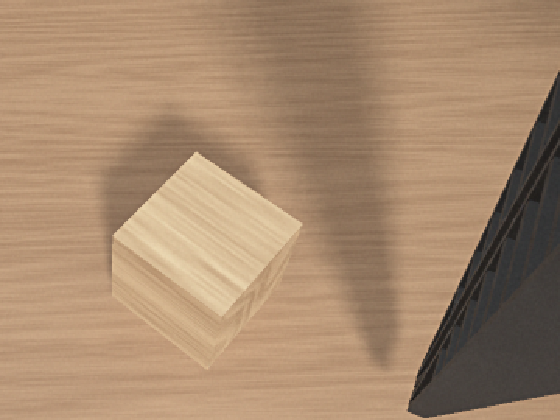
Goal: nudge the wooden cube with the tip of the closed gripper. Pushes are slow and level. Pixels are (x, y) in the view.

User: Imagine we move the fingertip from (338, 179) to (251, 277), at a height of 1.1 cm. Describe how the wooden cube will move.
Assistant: It slides, and turns clockwise by about 35° (seen from above).
